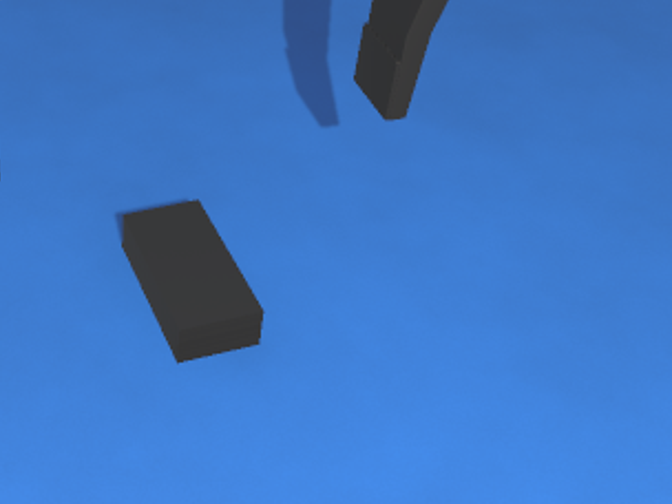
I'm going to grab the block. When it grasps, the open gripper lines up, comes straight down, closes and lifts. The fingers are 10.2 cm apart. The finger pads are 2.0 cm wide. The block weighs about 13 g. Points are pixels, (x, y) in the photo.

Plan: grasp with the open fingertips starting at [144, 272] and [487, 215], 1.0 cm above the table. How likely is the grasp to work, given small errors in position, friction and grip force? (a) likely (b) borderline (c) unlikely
b
